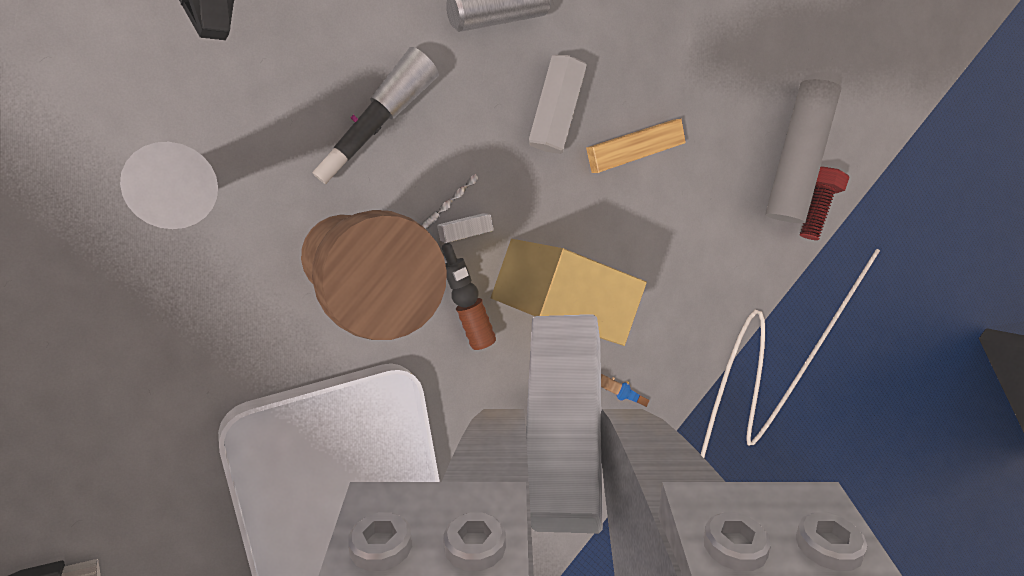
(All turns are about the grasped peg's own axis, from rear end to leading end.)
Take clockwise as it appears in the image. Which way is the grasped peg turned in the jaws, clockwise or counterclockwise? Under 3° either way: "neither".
counterclockwise
